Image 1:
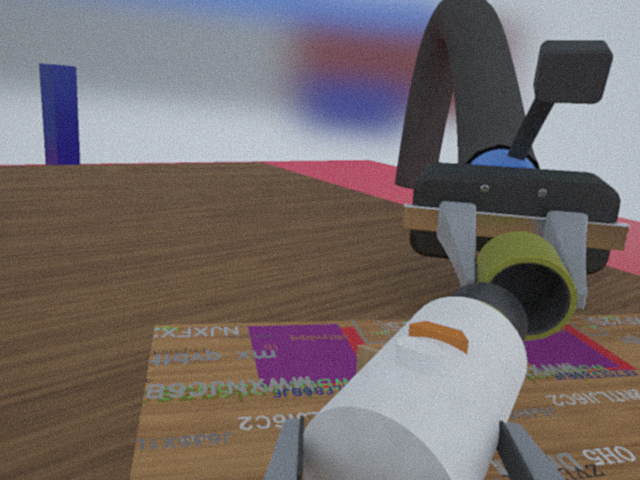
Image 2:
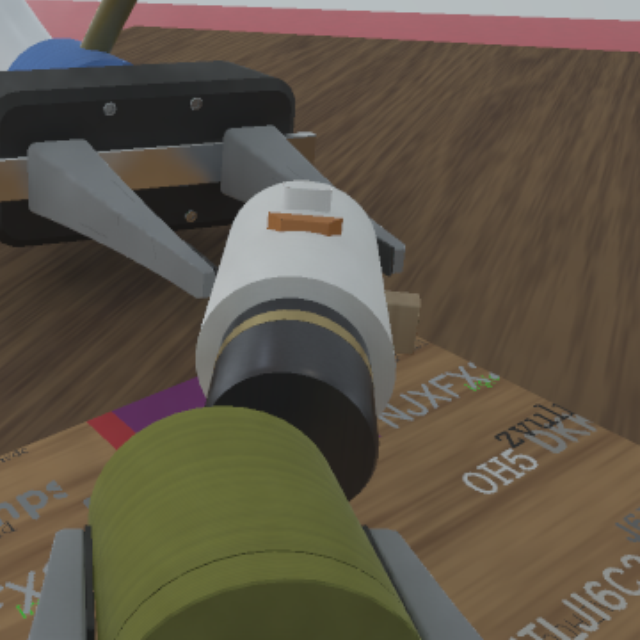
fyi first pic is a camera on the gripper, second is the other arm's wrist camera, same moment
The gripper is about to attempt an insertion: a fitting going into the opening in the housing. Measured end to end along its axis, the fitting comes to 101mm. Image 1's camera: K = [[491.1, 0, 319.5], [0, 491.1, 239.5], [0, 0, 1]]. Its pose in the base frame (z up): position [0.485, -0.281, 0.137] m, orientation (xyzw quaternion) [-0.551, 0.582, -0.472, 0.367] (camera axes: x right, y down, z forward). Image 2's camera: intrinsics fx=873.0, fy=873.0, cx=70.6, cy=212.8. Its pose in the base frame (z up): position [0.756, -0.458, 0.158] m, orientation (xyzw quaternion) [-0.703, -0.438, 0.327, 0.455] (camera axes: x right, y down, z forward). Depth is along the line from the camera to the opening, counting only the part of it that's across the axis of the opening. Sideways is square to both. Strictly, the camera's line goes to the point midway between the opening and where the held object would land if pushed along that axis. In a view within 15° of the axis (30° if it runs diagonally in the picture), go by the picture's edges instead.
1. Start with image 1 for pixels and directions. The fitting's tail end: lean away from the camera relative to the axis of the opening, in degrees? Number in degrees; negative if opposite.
-6
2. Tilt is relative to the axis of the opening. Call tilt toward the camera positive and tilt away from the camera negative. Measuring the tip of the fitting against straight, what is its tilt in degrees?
-6°
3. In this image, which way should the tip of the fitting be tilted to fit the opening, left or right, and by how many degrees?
Left, 17 degrees
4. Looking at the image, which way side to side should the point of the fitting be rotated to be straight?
Left
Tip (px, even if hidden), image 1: (486, 318)
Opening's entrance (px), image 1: (526, 299)
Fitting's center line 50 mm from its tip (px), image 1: (445, 380)
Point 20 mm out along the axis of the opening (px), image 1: (533, 321)
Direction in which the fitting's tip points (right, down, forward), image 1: [0.53, -0.26, 0.81]
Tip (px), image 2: (286, 447)
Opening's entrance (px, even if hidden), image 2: (212, 513)
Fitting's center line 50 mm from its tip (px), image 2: (295, 326)
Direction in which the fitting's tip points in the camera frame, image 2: [-0.27, 0.31, -0.91]
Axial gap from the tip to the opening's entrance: 19.7 mm
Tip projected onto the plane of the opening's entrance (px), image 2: (320, 519)
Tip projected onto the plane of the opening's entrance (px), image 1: (483, 297)
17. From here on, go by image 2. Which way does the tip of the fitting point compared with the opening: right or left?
Left
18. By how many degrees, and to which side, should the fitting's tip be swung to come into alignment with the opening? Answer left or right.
16 degrees, right
